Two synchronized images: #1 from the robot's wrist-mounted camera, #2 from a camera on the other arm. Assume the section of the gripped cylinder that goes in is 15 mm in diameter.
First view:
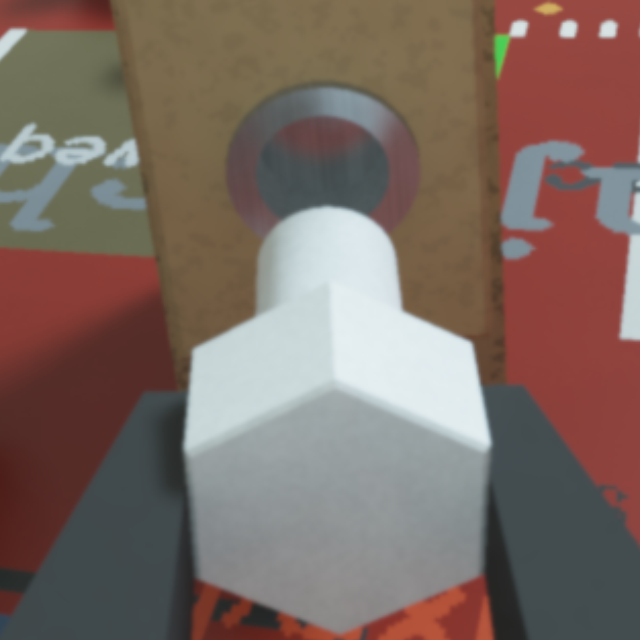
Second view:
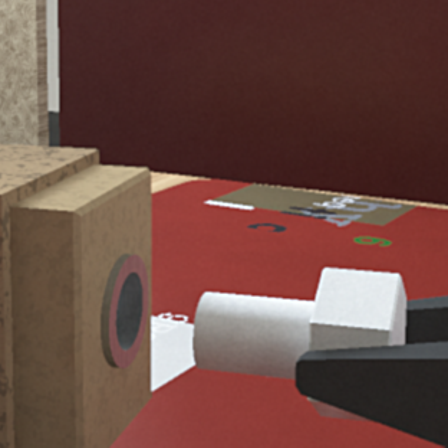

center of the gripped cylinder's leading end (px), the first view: (326, 266)
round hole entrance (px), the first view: (322, 175)
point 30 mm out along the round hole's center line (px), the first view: (329, 326)
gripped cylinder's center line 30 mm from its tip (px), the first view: (334, 450)
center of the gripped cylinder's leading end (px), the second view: (203, 330)
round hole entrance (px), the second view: (129, 310)
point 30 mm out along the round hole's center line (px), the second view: (273, 325)
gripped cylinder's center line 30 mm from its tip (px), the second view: (352, 345)
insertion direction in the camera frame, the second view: [-0.97, -0.04, 0.25]
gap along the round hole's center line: 15.7 mm
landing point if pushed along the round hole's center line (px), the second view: (129, 322)
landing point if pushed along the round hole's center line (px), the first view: (322, 193)
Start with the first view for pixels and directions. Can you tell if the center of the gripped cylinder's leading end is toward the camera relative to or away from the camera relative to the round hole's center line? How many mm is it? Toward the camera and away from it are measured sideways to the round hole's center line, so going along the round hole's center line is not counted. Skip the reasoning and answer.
away, 2.4 mm
